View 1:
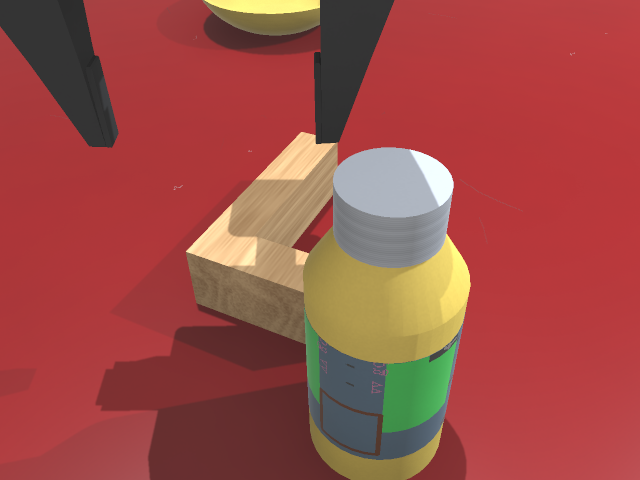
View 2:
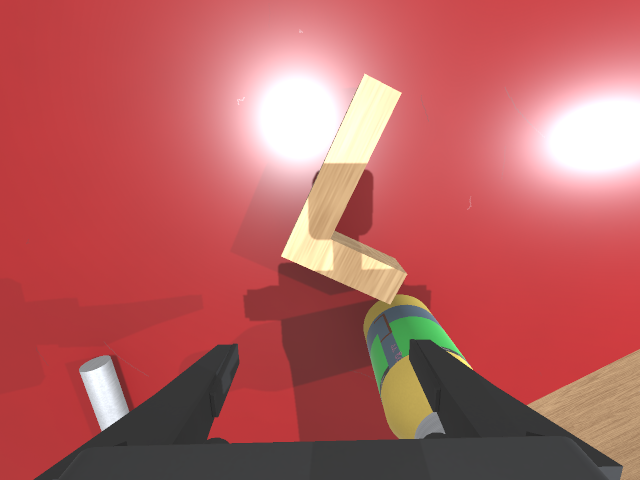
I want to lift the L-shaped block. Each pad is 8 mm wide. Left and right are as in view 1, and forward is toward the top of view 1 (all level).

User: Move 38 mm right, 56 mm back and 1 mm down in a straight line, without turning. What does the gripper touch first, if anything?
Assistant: The bottle
